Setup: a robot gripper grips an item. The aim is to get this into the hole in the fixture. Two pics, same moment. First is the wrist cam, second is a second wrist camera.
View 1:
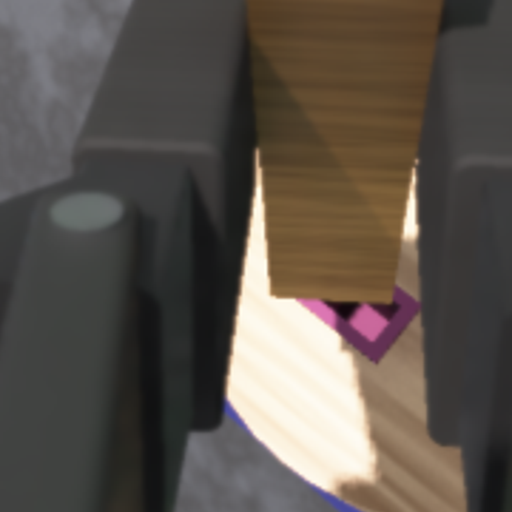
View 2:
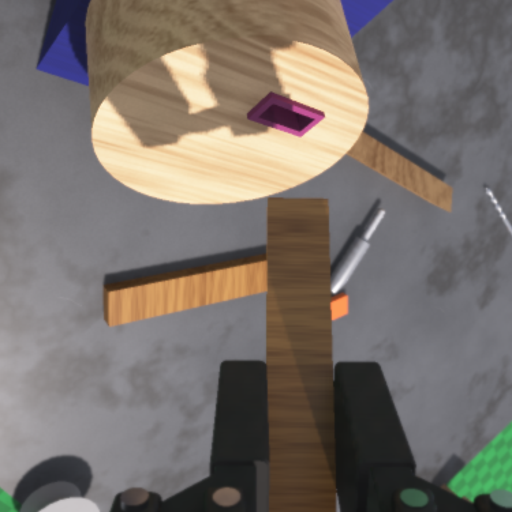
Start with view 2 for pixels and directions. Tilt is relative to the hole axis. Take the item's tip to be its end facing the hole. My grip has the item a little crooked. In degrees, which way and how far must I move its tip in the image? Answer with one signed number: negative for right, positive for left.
10°
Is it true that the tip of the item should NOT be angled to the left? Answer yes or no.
no
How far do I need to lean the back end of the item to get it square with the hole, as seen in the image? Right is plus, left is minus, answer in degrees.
10°
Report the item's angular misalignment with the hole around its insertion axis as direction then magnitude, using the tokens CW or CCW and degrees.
CCW 38
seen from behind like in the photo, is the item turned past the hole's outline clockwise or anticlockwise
anticlockwise
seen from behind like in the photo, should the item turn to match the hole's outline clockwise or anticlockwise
clockwise
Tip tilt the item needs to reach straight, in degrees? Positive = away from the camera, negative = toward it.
+4°
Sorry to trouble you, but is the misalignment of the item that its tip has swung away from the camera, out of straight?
No
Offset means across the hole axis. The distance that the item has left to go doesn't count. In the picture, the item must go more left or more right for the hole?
More right
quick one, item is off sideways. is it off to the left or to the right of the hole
to the left
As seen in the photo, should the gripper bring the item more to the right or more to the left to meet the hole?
It should bring it more to the right.
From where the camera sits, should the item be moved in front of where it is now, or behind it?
behind
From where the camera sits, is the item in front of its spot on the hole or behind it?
in front
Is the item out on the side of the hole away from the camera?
No
